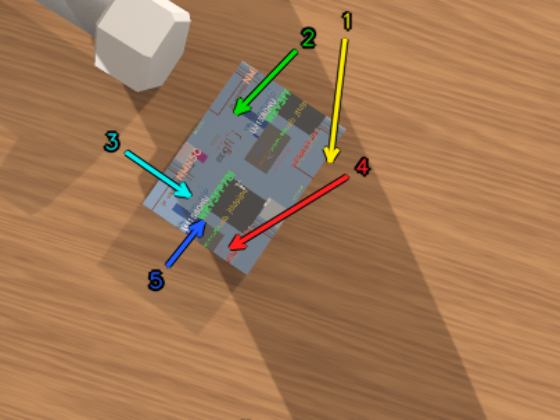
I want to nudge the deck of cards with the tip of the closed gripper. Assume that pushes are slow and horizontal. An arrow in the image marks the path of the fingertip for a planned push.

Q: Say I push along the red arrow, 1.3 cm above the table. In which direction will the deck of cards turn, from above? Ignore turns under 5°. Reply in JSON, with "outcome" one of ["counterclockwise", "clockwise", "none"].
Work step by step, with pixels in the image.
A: The push goes from (346, 177) to (231, 247).
In the image, it goes mostly left.
The center of mass is at (244, 169).
The push's line passes below the center of mass.
Pushing left, below the center of mass, turns it clockwise.
Answer: {"outcome": "clockwise"}
